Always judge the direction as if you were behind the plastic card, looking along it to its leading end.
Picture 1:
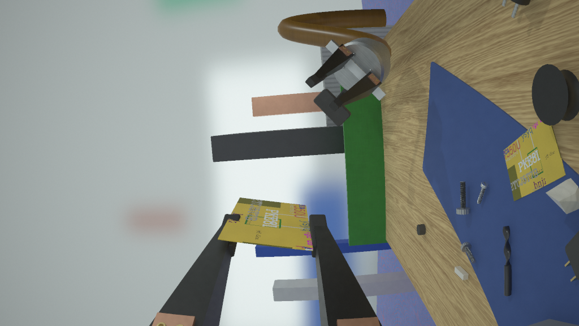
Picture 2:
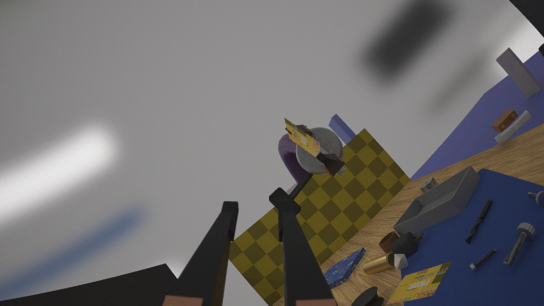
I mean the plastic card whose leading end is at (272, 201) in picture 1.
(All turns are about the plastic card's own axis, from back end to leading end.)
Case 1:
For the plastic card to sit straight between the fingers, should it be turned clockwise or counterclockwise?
Counterclockwise
